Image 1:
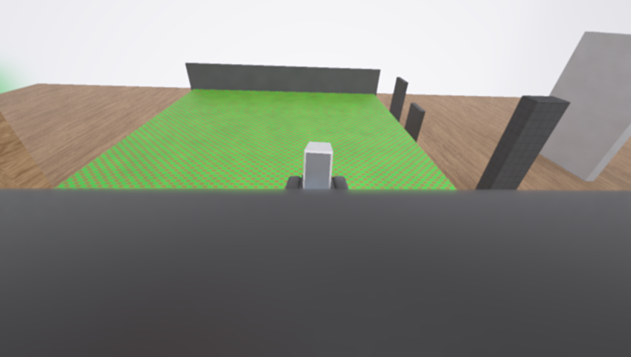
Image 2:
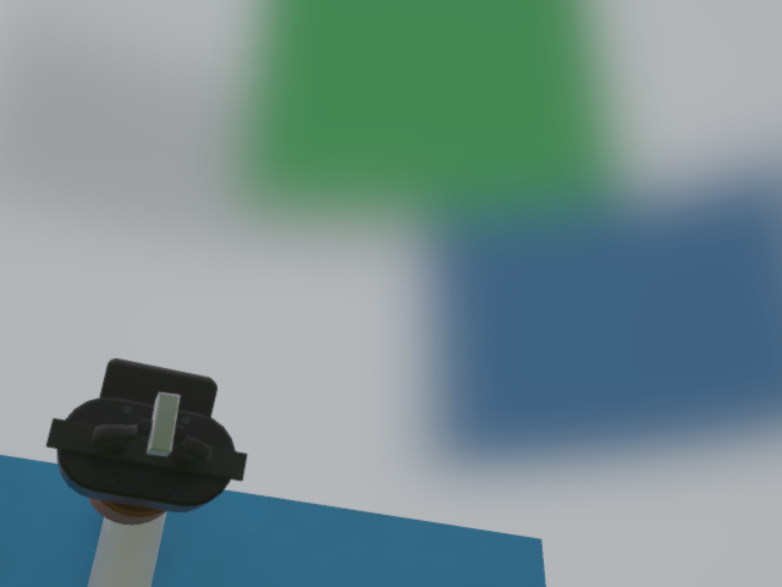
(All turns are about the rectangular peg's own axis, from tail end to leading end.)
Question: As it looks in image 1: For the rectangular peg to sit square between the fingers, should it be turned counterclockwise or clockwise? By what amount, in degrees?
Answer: counterclockwise, 2.9°
